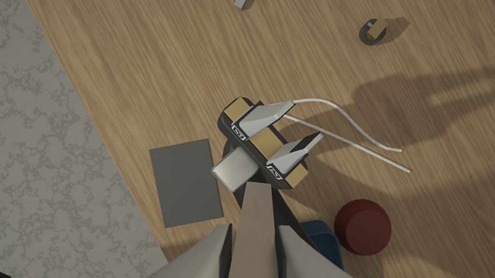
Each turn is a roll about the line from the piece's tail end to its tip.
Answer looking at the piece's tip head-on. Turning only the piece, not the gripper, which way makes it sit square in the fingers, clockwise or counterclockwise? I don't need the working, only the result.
Clockwise

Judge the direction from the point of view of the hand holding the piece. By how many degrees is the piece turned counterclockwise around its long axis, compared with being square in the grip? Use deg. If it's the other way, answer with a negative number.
-5
